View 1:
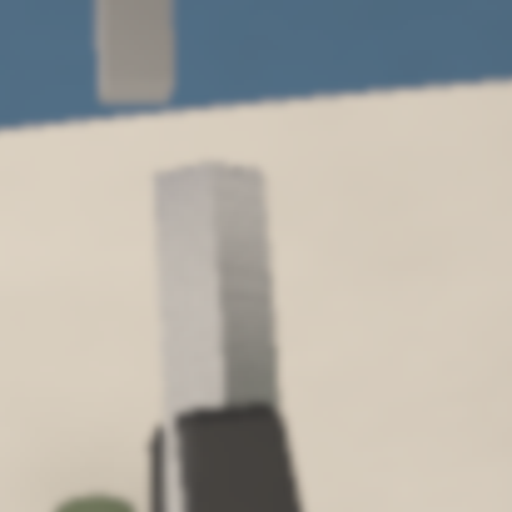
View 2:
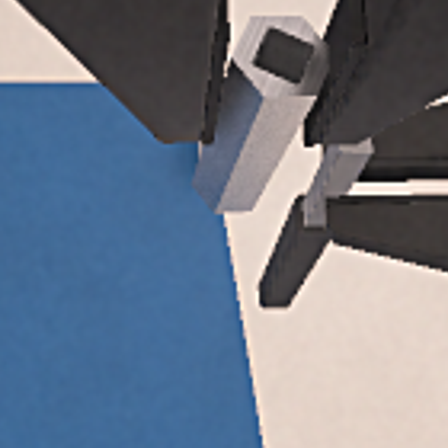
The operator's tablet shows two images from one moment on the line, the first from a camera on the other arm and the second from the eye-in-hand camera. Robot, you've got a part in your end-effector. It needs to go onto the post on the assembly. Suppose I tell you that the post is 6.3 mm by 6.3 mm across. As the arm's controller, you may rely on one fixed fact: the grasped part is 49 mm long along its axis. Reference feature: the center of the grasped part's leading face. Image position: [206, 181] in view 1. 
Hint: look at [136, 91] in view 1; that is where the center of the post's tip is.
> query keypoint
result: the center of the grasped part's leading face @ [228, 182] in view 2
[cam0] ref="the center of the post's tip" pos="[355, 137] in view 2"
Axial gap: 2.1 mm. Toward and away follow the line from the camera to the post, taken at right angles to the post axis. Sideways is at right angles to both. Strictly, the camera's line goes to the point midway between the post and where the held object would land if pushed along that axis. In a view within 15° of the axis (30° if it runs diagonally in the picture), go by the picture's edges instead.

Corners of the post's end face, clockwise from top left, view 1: [104, 80], [175, 80], [166, 102], [98, 101]
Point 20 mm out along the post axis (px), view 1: [142, 310]
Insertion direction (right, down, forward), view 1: [0.00, -0.99, 0.16]
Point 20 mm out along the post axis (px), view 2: [378, 91]
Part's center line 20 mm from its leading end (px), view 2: [246, 140]
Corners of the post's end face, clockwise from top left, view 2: [337, 122], [370, 123], [372, 153], [340, 152]
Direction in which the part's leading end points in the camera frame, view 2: [-0.07, 0.08, 0.99]
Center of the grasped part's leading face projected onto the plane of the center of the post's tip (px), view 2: [227, 186]
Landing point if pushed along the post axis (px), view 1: [206, 163]

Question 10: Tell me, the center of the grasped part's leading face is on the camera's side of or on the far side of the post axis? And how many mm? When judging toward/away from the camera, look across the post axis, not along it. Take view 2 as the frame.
19 mm to the camera's side

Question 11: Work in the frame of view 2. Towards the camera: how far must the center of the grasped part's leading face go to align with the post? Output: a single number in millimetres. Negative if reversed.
-19

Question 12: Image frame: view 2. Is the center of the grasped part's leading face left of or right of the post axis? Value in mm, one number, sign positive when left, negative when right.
19

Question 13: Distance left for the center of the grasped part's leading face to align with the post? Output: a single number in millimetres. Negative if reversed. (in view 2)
-19

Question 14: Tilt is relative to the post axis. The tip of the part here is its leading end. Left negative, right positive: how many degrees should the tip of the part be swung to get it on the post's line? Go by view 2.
5°

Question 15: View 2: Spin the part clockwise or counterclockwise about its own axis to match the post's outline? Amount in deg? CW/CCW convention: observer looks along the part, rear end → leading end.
24° counterclockwise

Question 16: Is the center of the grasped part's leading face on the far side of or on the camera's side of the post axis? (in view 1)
Far side

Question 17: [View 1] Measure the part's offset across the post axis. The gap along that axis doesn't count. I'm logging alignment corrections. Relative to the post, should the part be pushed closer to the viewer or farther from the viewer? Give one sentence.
It should be pushed closer to the viewer.

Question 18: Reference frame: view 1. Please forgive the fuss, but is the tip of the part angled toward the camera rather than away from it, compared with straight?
No

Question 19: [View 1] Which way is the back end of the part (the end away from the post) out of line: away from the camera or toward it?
Toward it
